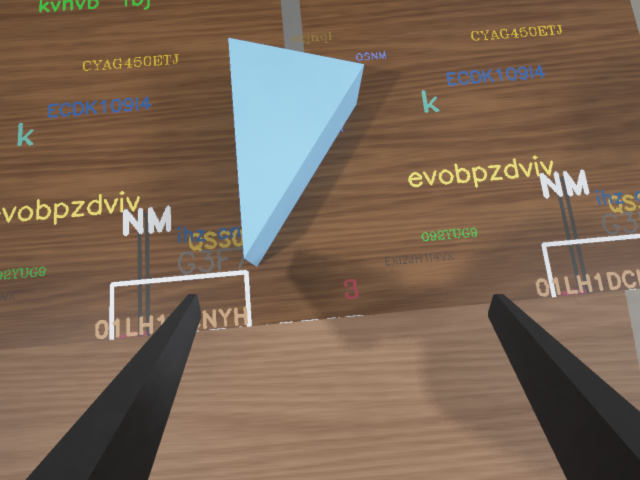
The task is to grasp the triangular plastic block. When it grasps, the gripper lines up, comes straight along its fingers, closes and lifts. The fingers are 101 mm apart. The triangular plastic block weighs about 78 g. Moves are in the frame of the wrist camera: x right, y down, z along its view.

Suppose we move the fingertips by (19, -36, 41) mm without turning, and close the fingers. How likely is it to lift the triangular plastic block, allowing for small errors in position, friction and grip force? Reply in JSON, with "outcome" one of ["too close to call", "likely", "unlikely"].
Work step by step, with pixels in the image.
Open fingertips: (269, 209) and (489, 209)
Their height above the table: 10 mm
Way in: a finger hits the triangular plastic block at (257, 235).
Answer: {"outcome": "unlikely"}

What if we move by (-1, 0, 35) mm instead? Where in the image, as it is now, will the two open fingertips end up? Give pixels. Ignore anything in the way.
(224, 290) and (452, 290)

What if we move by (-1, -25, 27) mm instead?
(217, 233) and (458, 233)
